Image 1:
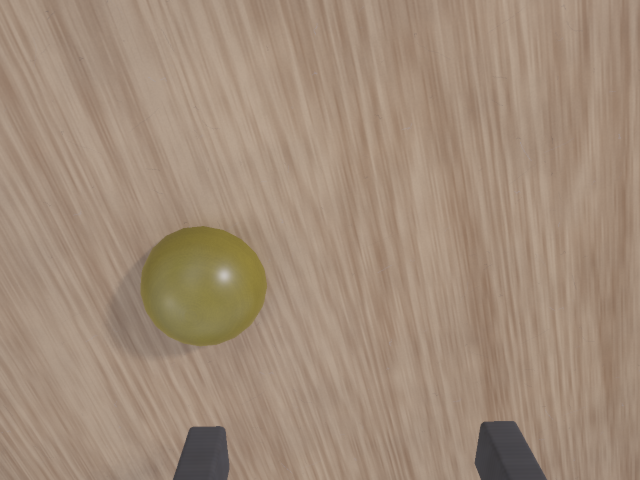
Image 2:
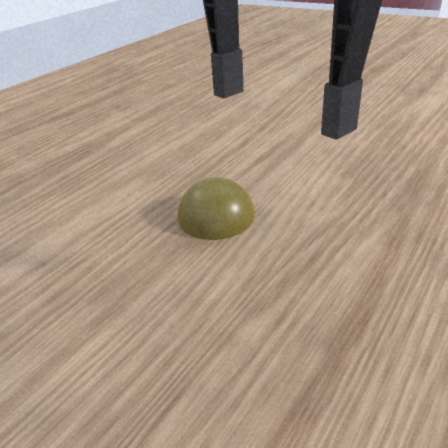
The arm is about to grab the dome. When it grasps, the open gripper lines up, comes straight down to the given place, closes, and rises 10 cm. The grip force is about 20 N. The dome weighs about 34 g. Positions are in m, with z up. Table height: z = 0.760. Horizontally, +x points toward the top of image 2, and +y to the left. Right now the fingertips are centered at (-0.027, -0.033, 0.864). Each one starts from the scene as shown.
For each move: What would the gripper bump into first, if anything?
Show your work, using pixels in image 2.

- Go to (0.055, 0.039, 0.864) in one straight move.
Path of the gripper's tip: (278, 110) to (165, 71)
Height above the table: 0.104 m to 0.104 m
Nothing is in the way.
Answer: Nothing

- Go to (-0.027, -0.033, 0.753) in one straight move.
Path of the gripper's tip: (278, 110) to (276, 261)
Height above the table: 0.104 m to -0.007 m
After 0.081 m, a finger hits the dome at (229, 201).
Answer: The dome

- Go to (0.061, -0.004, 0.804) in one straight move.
Path of the gripper's tip: (278, 110) to (229, 140)
Height above the table: 0.104 m to 0.044 m
Nothing is in the way.
Answer: Nothing

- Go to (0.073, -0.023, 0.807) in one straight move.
Path of the gripper's tip: (278, 110) to (252, 129)
Height above the table: 0.104 m to 0.047 m
Nothing is in the way.
Answer: Nothing
